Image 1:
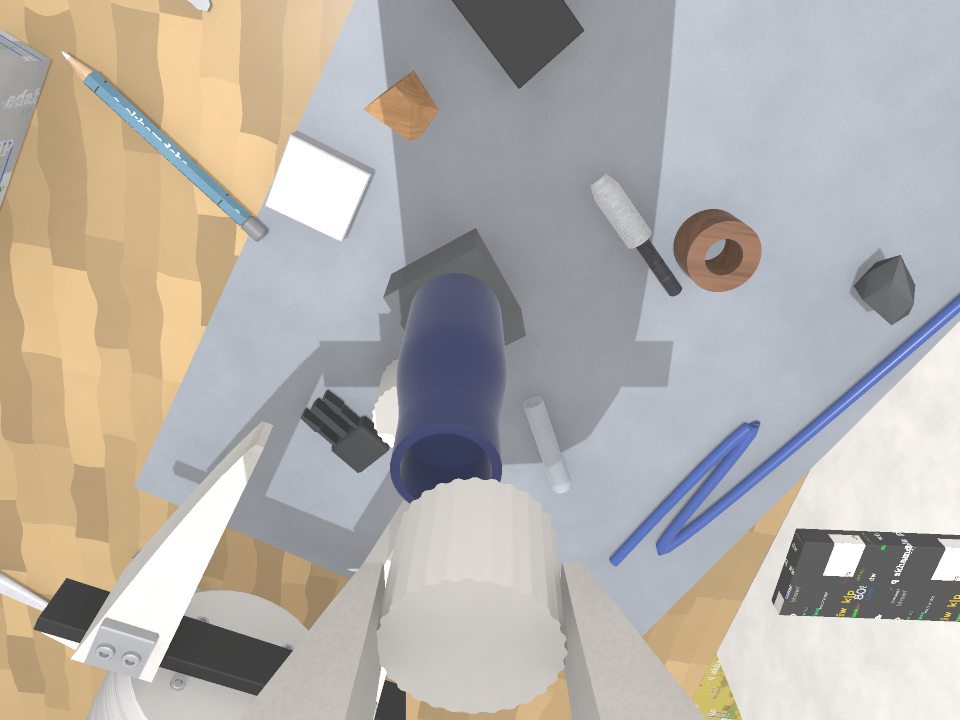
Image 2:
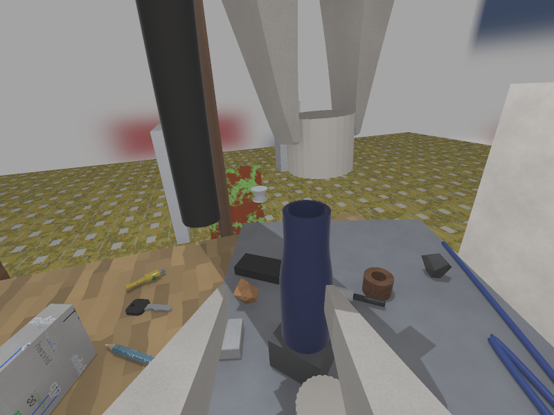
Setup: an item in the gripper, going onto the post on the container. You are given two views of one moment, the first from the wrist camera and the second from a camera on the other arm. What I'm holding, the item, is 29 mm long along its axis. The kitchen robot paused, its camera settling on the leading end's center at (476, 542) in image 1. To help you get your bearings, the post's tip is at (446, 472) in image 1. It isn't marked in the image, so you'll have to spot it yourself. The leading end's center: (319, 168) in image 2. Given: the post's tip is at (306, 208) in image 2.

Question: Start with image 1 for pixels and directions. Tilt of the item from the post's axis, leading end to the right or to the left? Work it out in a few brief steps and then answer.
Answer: Leading end at (476, 542)
20 mm back along its center line: (472, 612)
If it were straight, that would be at (477, 612)
The difference has a component of 4.6 px to the left
At about 5.04 px/mm, that's 4.6 / 5.04 = 0.9 mm
Its rear end leans asin(0.9 / 20) = 3° that way, so its leading end points to the right
Answer: Right
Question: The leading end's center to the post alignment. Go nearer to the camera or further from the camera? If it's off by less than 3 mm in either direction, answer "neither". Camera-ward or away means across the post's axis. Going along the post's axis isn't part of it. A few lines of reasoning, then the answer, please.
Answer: Image 1: leading end at (476, 542), post at (446, 472)
Image 2: leading end at (319, 168), post at (306, 208)
Let g be the gap along the axis, d the offset away from image 1's camera, and s the offset to the right in image 1
s ≈ 7.8 mm
In image 1 it looks 15.1 mm out along the axis: 0.59 g + 0.81 d - 0.03 s = 15.1
In image 2 it looks 23.1 mm out along the axis: 0.91 g - 0.35 d + 0.23 s = 23.1
Solving: g = 24.0 mm, d = 1.5 mm
Answer: neither
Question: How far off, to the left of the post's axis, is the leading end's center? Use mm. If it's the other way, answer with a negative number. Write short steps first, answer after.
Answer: Leading end at (476, 542), post at (446, 472)
Gap along the axis ≈ 24.1 mm
Pushed straight on, it lands at (476, 477)
Its miss has a component of 30.4 px to the right
Scale that way ≈ 3.88 px/mm
Offset = 30.4 / 3.88 = 7.8 mm
Answer: -7.8
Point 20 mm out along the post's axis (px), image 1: (442, 524)
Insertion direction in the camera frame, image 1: [0.00, -0.44, 0.90]
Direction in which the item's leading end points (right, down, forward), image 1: [0.05, -0.45, 0.89]
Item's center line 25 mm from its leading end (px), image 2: (319, 122)
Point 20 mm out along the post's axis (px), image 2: (306, 177)
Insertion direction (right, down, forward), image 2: [0.04, 0.91, 0.42]
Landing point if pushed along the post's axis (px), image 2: (318, 206)
